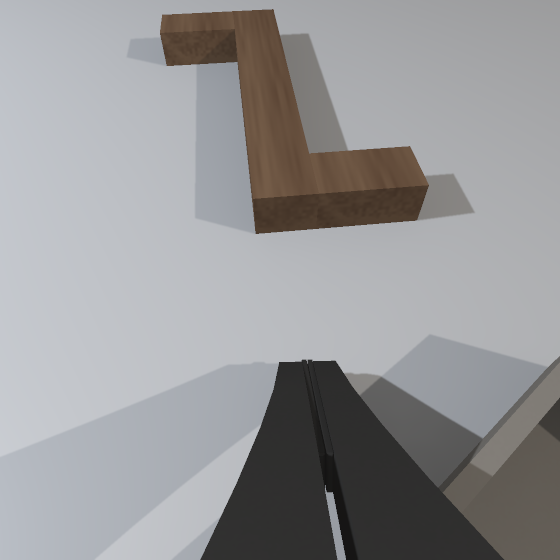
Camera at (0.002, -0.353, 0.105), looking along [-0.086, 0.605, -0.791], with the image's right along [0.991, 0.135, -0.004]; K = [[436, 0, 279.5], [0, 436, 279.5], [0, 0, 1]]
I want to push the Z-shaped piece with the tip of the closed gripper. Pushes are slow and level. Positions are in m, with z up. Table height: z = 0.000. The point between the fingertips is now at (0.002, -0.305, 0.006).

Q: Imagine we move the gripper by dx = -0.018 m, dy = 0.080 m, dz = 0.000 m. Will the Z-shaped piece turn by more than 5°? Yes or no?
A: No
